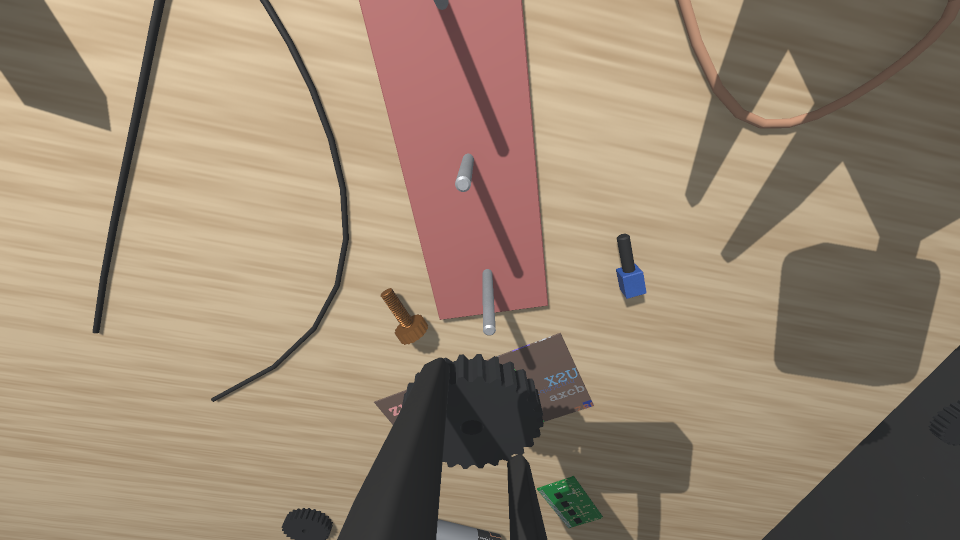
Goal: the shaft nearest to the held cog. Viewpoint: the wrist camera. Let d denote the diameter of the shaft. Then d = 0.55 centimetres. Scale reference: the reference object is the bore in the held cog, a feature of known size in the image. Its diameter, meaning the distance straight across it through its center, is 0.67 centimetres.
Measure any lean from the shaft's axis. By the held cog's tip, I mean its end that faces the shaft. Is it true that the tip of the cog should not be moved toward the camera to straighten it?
Yes
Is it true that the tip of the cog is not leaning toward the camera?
No
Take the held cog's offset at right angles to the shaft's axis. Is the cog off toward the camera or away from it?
toward
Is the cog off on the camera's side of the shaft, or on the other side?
the camera's side
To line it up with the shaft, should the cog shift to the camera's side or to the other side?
the other side
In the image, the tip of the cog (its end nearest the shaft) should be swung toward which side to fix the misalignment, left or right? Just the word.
right
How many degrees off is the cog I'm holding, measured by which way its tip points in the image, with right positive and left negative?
-2°
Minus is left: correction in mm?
6.4 mm
